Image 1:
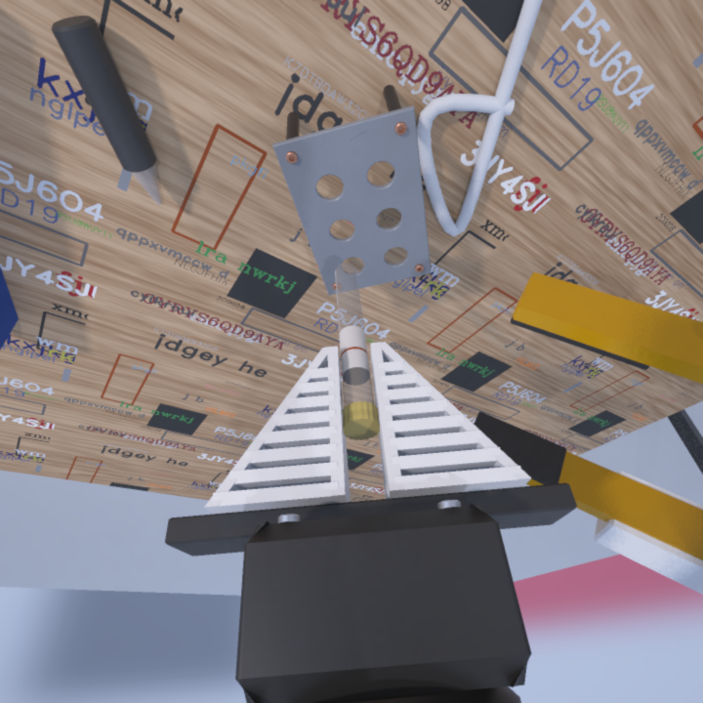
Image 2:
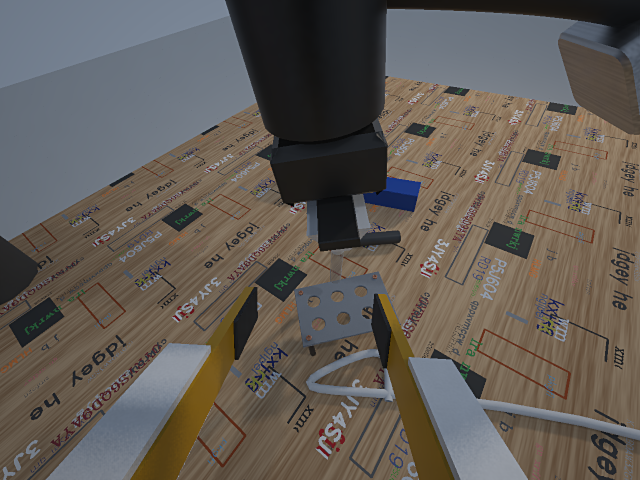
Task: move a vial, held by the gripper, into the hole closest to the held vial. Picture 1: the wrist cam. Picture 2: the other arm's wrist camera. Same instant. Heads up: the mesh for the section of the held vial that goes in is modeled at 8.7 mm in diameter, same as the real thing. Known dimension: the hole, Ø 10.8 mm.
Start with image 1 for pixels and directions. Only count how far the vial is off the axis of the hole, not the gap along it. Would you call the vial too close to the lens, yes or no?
No
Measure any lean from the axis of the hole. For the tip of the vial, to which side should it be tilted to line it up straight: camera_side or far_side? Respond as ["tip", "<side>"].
["tip", "camera_side"]
